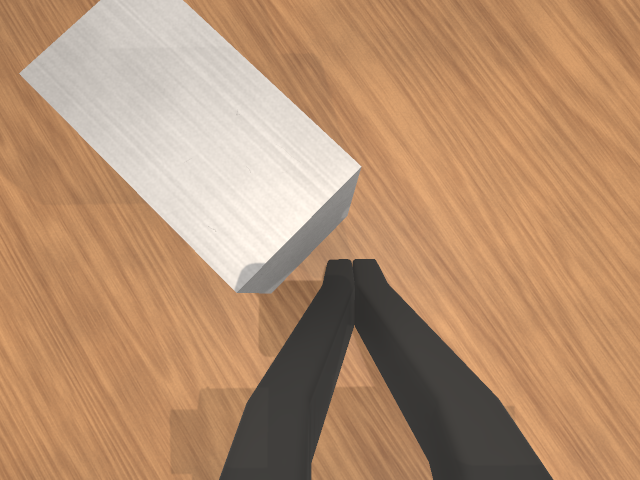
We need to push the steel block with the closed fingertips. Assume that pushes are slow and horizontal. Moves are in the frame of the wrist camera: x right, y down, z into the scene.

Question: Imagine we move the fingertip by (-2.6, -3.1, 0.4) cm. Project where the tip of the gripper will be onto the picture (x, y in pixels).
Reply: (282, 198)

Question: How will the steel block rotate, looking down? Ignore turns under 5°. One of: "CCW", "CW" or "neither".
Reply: CCW

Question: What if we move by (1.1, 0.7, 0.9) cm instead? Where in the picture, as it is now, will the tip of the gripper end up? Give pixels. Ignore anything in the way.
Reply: (377, 297)

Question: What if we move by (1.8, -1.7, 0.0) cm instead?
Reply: (399, 236)
